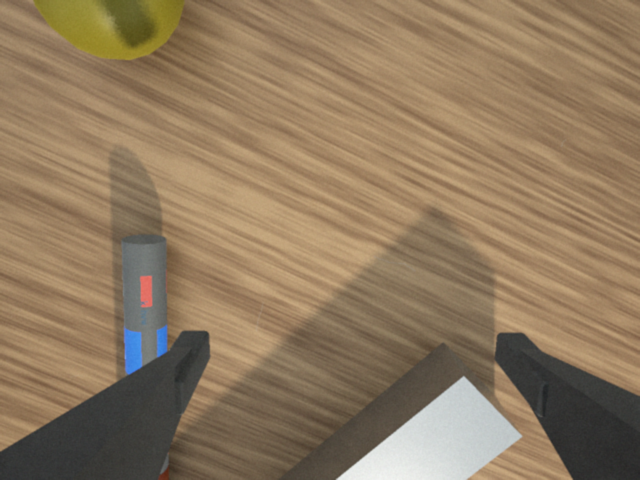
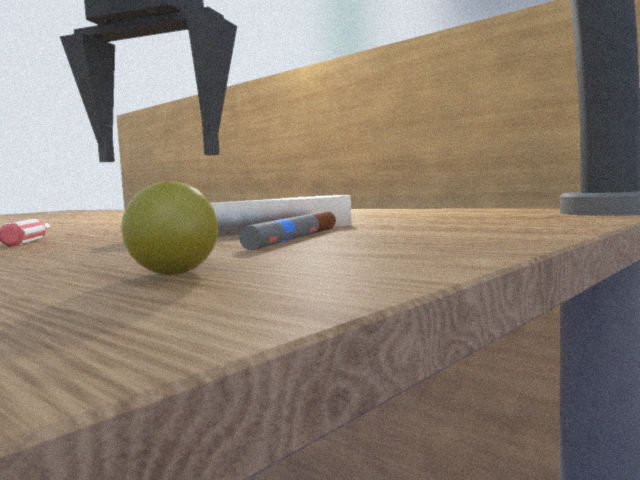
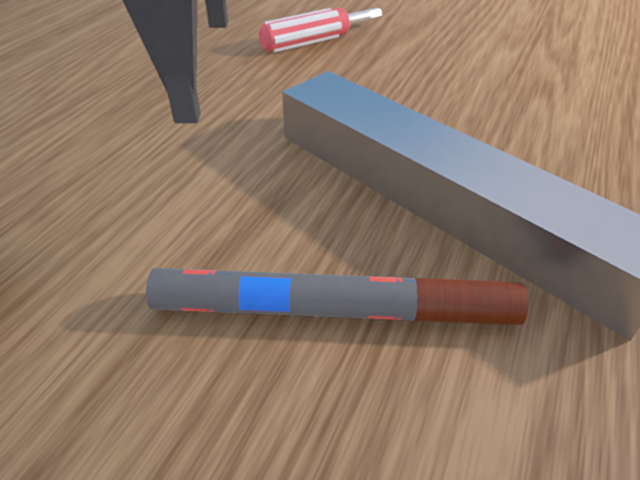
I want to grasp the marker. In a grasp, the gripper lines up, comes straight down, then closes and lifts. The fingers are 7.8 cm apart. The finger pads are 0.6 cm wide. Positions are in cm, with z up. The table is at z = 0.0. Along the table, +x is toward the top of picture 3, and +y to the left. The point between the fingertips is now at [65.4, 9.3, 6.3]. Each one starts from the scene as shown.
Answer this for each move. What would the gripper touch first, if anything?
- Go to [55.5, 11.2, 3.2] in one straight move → Nothing
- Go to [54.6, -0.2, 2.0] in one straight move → Nothing
